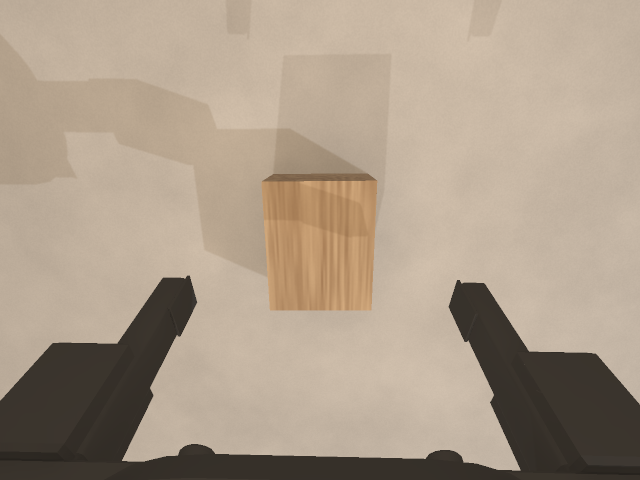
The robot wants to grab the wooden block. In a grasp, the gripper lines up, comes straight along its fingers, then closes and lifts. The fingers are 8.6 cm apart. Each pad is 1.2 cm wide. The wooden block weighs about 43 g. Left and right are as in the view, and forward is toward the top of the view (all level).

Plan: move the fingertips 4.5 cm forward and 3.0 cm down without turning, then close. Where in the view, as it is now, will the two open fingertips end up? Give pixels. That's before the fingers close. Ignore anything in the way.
(210, 146) and (435, 149)

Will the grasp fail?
Yes.
